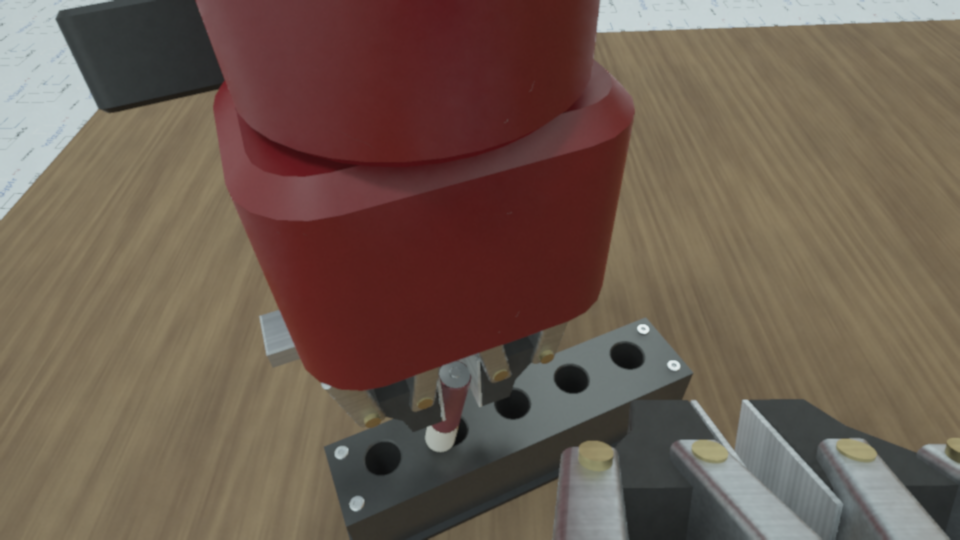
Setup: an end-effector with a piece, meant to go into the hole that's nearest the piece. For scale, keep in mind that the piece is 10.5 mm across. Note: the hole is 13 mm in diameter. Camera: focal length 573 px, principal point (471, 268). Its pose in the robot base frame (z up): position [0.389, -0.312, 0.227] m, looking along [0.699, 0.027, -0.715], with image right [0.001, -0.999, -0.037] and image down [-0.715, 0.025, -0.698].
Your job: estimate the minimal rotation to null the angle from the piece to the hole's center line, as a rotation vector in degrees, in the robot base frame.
[-10, 2, 0]

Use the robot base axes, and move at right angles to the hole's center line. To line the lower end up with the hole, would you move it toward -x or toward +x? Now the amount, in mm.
4 mm +x

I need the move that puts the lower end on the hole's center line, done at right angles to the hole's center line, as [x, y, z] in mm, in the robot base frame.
[4.1, -3.4, 0.0]

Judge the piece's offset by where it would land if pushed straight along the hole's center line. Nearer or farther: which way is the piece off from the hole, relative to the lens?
Nearer

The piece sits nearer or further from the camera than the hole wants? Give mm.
Nearer, 3 mm.

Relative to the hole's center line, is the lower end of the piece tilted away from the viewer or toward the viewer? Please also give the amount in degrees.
4 degrees away

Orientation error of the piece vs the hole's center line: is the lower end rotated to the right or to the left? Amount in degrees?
10 degrees left

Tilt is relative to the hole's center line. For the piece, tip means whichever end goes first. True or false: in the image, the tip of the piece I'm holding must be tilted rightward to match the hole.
True

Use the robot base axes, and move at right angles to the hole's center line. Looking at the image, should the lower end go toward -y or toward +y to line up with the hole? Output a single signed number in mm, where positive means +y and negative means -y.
-3

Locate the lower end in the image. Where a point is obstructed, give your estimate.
(439, 438)

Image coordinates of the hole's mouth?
(449, 429)

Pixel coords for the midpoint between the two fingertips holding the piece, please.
(450, 386)

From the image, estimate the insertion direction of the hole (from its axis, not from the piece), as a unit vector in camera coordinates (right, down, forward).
[0.04, 0.70, 0.71]

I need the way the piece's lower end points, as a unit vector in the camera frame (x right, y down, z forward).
[-0.15, 0.66, 0.73]

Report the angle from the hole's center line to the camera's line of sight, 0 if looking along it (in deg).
29

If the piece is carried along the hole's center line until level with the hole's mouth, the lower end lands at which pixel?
(440, 439)
